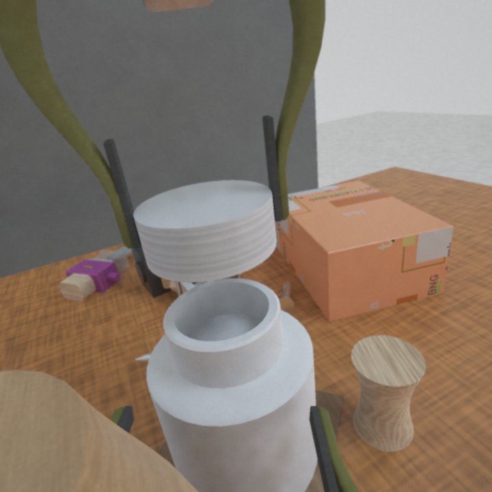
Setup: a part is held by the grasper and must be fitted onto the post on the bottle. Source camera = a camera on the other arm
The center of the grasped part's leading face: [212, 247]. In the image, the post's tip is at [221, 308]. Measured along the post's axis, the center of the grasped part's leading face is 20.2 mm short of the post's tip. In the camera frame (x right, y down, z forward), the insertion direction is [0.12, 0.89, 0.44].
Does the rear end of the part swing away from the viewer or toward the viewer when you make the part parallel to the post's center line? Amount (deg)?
0 deg
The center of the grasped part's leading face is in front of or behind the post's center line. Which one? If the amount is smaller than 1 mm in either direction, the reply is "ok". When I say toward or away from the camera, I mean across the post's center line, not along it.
behind
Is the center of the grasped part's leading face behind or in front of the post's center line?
behind
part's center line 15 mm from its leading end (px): [204, 209]
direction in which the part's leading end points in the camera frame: [0.12, 0.89, 0.44]
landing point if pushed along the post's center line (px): [220, 294]
